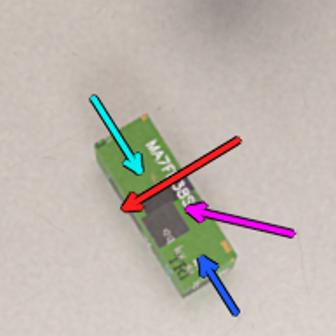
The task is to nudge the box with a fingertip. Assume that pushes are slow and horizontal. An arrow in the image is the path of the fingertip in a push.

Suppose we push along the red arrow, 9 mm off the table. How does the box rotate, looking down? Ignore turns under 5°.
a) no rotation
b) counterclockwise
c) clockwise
b

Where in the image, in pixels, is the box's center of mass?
[164, 207]

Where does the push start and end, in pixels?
From [237, 140] to [125, 208]
